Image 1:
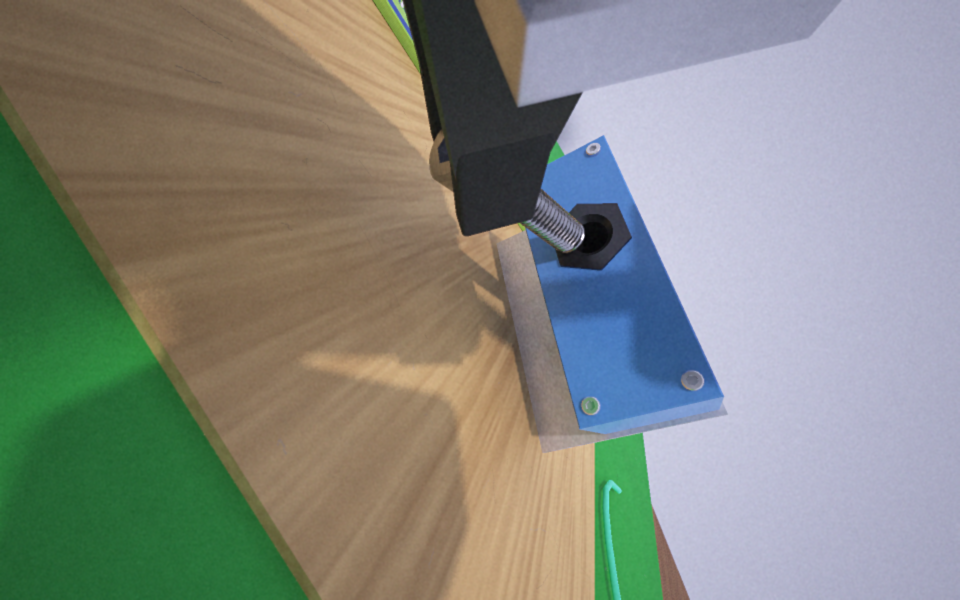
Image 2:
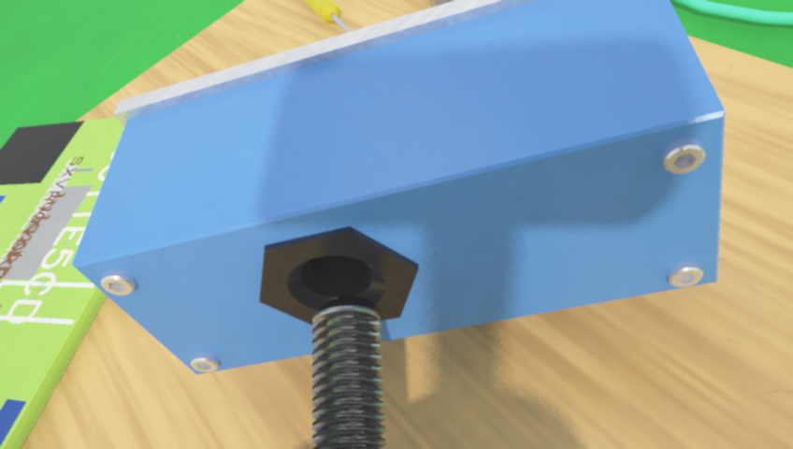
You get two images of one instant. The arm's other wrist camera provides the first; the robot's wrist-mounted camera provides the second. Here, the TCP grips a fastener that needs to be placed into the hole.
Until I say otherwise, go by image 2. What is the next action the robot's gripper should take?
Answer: Tilt the fastener's back end 4° to the left and 11° toward the viewer, pivoting on its tip. Shift the fastener 2 mm to the left and 6 mm toward the viewer. Then slide it straight in.
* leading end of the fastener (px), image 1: [569, 237]
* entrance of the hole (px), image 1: [588, 234]
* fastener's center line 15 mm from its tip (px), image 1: [546, 219]
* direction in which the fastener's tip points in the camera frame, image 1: [0.65, 0.27, 0.71]
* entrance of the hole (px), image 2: [336, 286]
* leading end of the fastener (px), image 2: [346, 317]
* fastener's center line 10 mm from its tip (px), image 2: [347, 374]
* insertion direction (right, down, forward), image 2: [0.00, -0.75, 0.66]
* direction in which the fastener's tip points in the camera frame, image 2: [-0.05, -0.87, 0.49]
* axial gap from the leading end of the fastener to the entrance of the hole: 2 mm
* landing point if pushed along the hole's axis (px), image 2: [347, 306]
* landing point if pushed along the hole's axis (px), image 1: [571, 240]
